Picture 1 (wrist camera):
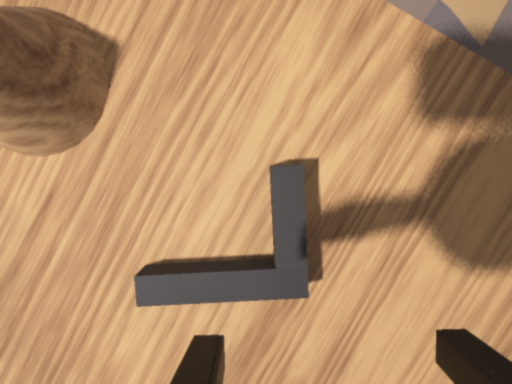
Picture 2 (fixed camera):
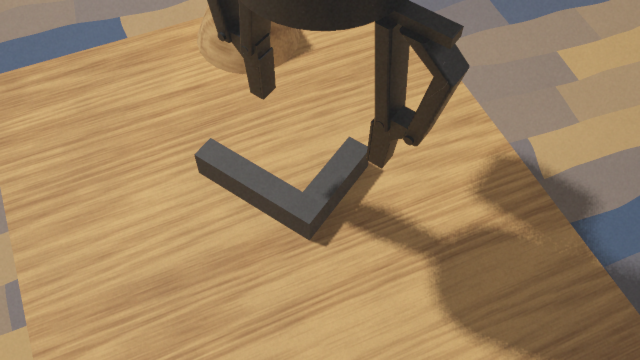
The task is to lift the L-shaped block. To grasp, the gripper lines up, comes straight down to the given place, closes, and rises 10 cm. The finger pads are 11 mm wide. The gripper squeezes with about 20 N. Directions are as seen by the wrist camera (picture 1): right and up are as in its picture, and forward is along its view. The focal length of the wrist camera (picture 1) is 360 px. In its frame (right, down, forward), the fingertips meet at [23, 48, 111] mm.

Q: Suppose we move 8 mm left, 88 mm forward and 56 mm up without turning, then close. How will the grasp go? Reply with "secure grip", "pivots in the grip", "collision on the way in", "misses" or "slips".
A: secure grip

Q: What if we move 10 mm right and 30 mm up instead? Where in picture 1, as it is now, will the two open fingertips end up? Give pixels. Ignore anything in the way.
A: [256, 254] and [467, 249]

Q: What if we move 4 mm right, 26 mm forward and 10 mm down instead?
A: [241, 347] and [411, 343]

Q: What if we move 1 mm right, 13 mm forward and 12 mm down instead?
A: [230, 368] and [418, 363]

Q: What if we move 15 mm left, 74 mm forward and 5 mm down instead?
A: [208, 296] and [334, 293]

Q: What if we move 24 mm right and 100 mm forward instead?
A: [280, 275] and [391, 273]

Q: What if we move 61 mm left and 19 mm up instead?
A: [26, 290] and [237, 285]
